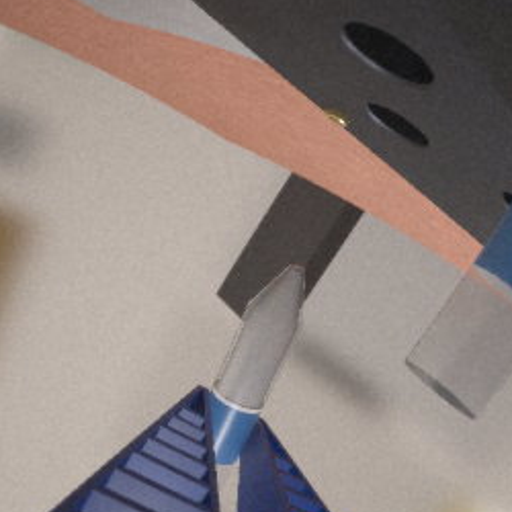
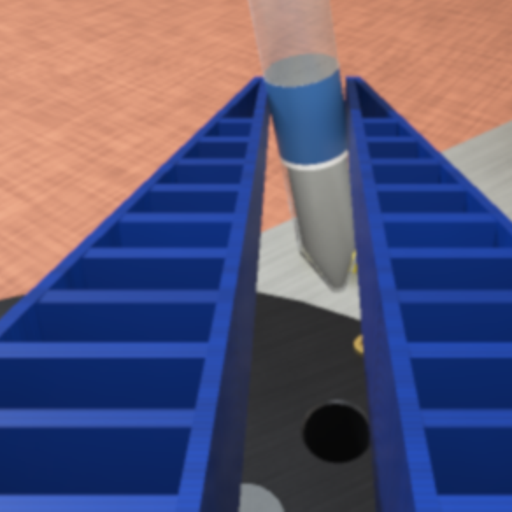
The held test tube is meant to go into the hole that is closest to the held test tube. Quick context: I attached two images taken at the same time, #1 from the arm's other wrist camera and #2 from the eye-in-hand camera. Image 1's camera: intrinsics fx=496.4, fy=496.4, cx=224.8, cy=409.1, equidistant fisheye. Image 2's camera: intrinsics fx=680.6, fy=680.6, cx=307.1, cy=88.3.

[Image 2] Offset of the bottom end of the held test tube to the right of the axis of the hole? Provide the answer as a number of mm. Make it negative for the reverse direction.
-0.3

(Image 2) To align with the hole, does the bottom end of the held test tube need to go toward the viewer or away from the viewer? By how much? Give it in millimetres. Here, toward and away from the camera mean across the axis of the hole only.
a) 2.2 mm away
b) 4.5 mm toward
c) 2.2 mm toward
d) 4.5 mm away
b
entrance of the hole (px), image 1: (397, 125)
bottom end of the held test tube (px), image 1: (298, 266)
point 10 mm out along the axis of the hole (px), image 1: (371, 164)
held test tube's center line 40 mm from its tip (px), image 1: (226, 421)
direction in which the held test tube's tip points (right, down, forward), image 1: [0.38, -0.82, -0.43]
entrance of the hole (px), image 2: (336, 430)
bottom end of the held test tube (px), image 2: (338, 287)
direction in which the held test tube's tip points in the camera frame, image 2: [0.15, 0.89, 0.43]
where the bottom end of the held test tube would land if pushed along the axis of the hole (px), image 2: (335, 411)
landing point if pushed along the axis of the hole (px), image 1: (390, 127)
